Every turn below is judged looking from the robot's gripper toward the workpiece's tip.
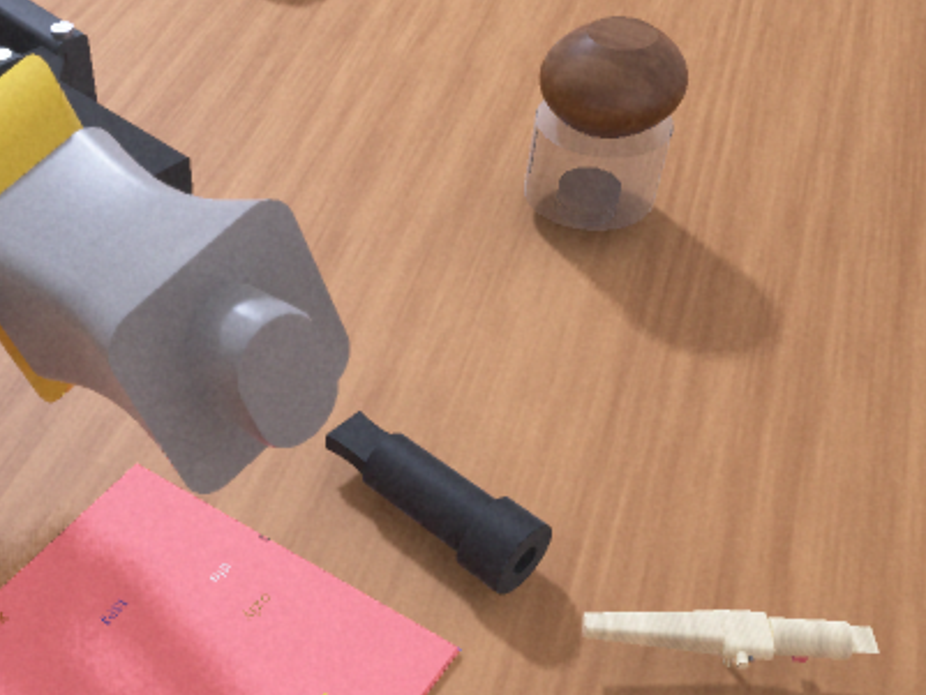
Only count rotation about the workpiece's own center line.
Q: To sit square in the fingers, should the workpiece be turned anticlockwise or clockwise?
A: anticlockwise

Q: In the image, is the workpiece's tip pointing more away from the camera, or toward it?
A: toward
